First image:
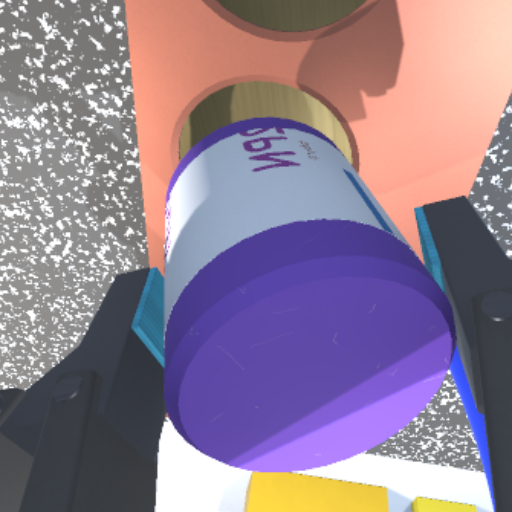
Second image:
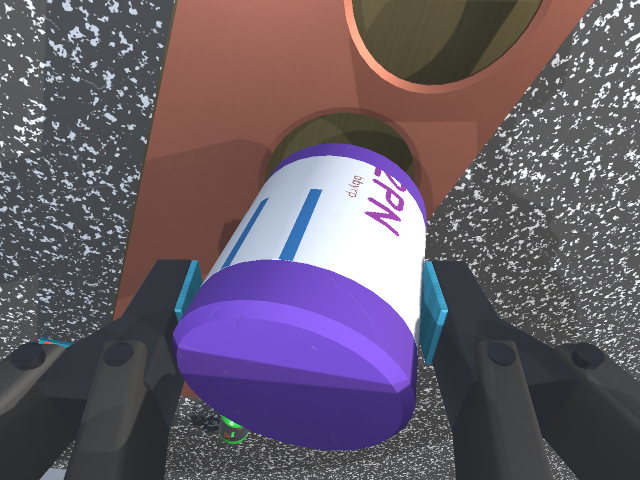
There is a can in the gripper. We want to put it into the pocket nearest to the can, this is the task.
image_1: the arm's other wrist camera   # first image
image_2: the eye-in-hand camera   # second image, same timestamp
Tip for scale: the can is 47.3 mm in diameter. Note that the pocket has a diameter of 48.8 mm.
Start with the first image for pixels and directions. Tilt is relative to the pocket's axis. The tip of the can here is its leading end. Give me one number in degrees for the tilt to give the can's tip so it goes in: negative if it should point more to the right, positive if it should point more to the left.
-15°
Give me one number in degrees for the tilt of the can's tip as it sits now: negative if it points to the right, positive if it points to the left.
+15°
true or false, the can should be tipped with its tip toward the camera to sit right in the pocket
true
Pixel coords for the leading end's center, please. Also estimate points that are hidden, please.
[262, 203]
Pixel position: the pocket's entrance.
[264, 165]
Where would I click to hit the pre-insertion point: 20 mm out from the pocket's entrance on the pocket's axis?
[255, 208]
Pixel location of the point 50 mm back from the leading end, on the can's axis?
[311, 352]
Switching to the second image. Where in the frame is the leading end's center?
[342, 214]
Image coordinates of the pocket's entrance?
[340, 186]
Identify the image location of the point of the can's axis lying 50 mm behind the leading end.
[295, 361]
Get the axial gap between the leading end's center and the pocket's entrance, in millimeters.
16.9 mm
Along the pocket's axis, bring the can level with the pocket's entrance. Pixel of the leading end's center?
[337, 183]
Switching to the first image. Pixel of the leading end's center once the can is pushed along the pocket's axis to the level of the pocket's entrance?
[269, 168]
